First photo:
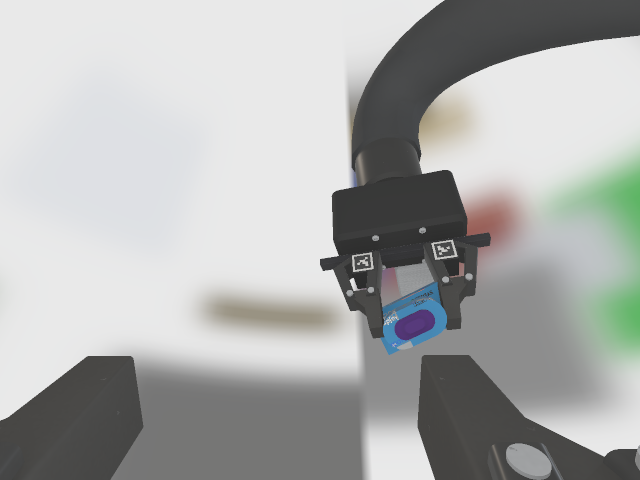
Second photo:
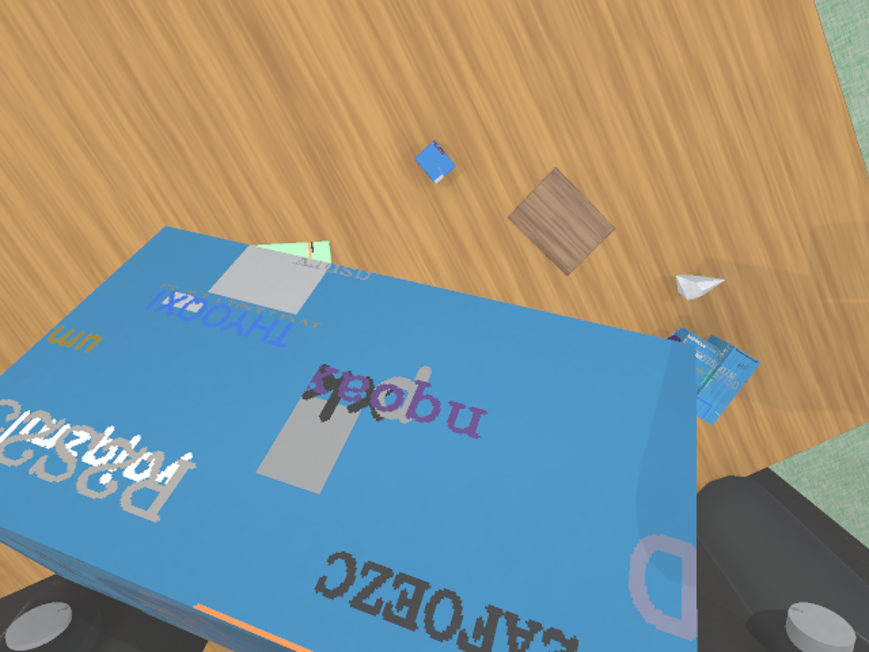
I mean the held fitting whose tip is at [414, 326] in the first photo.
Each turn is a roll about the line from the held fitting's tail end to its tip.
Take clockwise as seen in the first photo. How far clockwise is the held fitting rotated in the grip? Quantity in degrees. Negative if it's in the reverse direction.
-19
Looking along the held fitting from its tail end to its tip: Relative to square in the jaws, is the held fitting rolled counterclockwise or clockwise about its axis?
Clockwise
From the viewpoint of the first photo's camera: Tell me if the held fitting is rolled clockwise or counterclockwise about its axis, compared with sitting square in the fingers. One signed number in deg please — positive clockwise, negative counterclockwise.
-19
